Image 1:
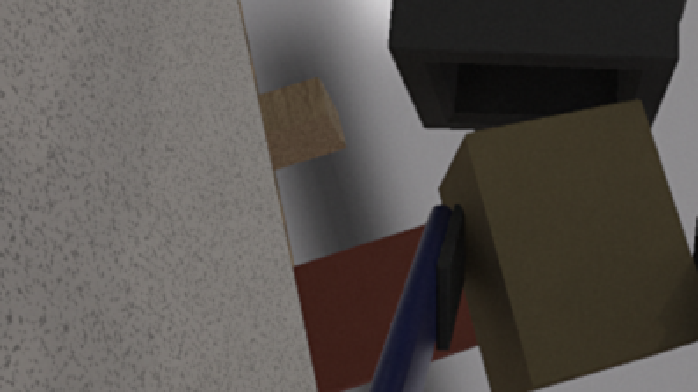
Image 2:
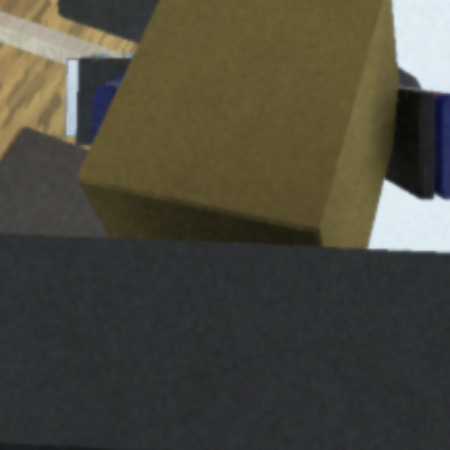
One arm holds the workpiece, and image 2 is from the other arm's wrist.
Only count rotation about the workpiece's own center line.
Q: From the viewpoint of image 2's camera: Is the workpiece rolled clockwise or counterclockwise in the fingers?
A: Counterclockwise
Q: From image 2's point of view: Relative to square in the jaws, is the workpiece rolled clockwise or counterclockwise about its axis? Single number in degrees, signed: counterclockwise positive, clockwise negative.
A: 15
